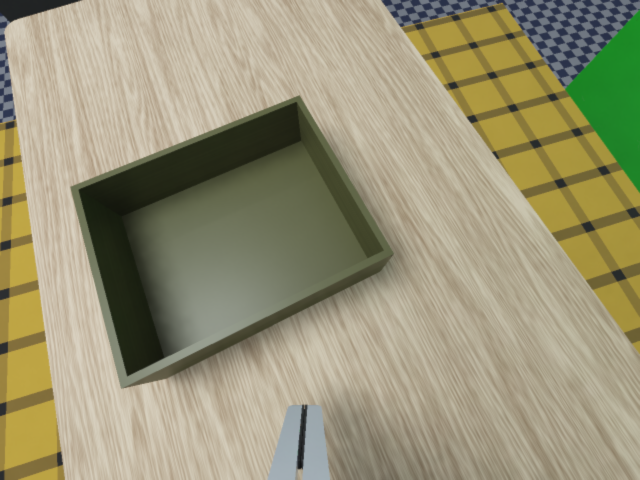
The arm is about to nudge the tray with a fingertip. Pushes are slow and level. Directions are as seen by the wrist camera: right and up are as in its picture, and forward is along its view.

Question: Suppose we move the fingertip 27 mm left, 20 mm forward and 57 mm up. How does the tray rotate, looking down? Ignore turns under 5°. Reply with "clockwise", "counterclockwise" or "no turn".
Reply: no turn
